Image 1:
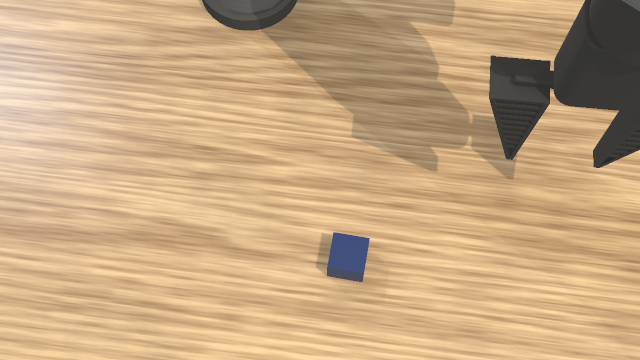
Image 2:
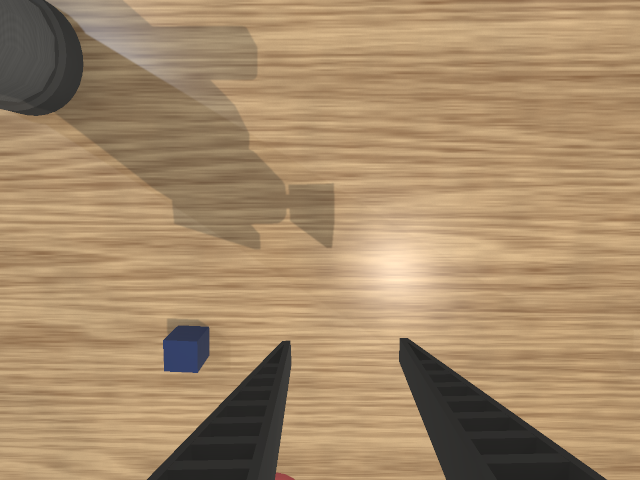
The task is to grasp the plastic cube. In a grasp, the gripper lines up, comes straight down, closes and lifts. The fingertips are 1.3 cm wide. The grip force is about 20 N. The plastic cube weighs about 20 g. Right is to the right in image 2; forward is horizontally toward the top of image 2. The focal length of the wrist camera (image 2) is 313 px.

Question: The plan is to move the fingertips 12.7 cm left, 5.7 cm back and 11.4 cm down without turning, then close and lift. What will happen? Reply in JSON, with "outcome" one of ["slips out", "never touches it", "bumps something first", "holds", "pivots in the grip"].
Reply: {"outcome": "holds"}

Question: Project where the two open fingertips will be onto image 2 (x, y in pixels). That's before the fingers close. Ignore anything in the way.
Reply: (161, 345) and (221, 343)
